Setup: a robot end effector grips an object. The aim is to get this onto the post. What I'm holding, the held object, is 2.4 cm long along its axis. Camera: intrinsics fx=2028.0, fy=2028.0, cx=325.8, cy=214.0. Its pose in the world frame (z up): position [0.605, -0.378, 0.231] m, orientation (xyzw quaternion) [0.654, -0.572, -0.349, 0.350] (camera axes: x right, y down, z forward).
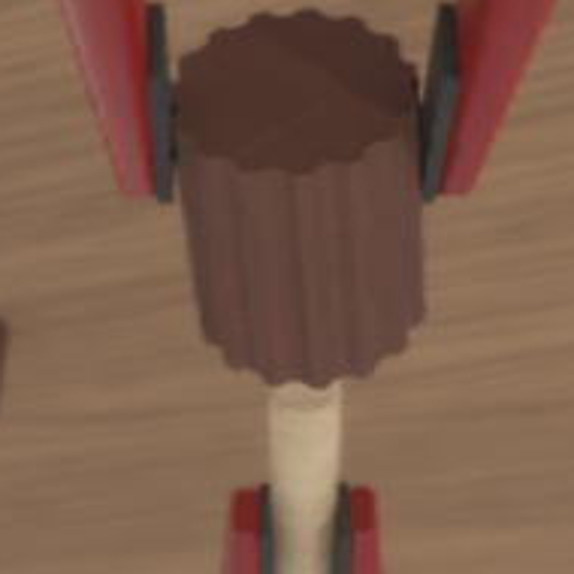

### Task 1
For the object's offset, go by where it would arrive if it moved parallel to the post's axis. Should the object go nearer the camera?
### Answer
No
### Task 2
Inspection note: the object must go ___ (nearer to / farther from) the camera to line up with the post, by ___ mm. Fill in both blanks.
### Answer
Farther from, 6.3 mm
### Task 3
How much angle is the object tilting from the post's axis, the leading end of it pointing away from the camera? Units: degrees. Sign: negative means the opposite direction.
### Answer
-6.1
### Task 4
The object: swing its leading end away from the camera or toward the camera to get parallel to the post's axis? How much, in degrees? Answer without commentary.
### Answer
6.1° away
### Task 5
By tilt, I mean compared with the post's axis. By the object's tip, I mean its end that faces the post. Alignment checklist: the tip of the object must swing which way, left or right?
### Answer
left
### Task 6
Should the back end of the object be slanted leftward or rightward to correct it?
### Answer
It should be slanted rightward.
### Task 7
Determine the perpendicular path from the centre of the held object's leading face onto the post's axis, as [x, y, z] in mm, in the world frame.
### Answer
[-1.0, 0.5, -6.2]
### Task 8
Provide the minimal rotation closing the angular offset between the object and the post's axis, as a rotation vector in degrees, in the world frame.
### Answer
[0, -6, -4]
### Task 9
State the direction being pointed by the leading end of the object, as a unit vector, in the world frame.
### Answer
[-0.95, -0.17, 0.25]
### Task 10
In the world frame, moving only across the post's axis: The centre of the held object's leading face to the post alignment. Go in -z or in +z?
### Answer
-z
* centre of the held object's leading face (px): [311, 302]
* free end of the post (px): [305, 387]
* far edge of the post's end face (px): [306, 362]
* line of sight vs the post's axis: 34.4°
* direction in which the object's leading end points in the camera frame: [0.05, 0.71, 0.70]
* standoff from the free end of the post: 21.9 mm
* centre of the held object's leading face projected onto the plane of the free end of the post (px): [307, 444]
